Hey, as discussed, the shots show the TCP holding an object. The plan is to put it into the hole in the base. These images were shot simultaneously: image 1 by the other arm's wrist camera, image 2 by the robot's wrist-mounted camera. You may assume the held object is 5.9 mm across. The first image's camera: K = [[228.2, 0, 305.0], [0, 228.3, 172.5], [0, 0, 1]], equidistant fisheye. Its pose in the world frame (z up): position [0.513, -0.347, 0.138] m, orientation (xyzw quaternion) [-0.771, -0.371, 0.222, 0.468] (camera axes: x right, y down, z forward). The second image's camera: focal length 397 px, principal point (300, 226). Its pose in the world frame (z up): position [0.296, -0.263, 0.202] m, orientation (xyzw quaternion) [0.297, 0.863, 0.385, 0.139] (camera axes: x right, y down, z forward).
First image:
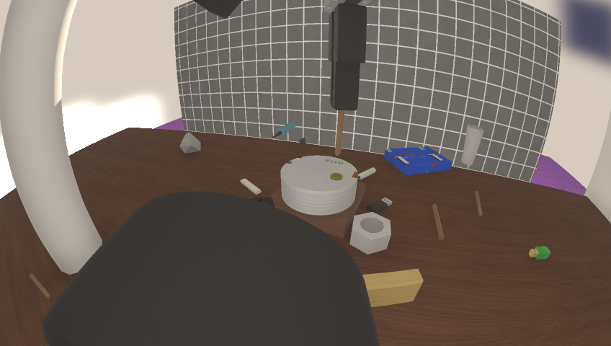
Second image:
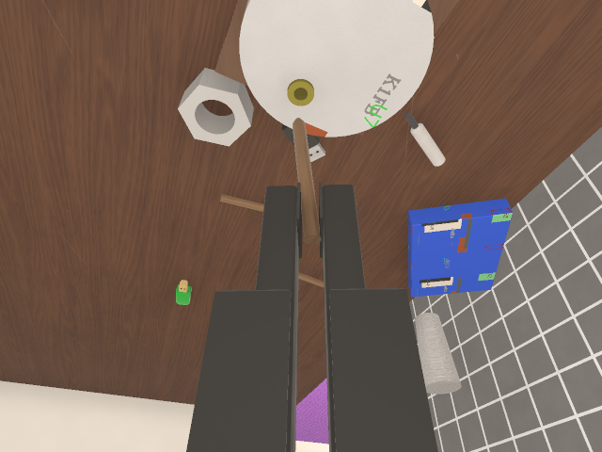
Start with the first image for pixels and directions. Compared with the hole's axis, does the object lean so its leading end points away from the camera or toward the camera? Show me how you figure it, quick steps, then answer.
If it were straight, the object would be seen about 67° from end-on
It's seen about 73° from end-on
Its back end leans 73 - 67 = 6° away from the camera, so its leading end points toward the camera
Final answer: toward

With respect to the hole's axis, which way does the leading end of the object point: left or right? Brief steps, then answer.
Leading end at (337, 155)
30 mm back along its center line: (340, 127)
If it were straight, that would be at (338, 128)
The difference has a component of 1.1 px right
At about 0.99 px/mm, that's 1.1 / 0.99 = 1.1 mm
Its back end leans asin(1.1 / 30) = 2° that way, so its leading end points left
Final answer: left

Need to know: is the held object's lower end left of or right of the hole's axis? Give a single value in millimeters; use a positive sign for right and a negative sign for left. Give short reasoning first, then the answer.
Leading end at (337, 155), hole at (336, 175)
Gap along the axis ≈ 24.3 mm
Pushed straight in, it lands at (335, 175)
Its miss has a component of 0.7 px left
Scale that way ≈ 0.91 px/mm
Offset = 0.7 / 0.91 = 0.8 mm
Final answer: -0.8
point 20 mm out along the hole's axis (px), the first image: (337, 159)
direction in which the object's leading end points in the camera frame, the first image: [-0.06, 0.92, 0.38]
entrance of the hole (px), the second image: (300, 94)
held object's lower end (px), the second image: (298, 120)
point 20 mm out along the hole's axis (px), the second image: (300, 116)
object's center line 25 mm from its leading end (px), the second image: (302, 156)
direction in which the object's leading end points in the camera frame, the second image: [-0.08, -0.78, 0.62]
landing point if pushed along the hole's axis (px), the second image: (298, 92)
